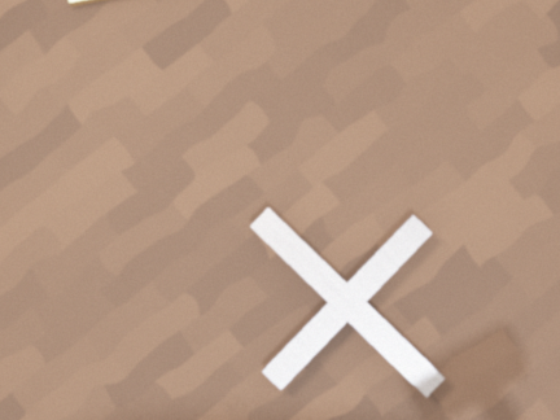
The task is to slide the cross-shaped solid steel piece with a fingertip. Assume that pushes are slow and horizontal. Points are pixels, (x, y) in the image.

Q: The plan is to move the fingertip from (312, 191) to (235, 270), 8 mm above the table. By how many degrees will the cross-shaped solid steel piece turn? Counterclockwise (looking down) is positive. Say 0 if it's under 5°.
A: 33
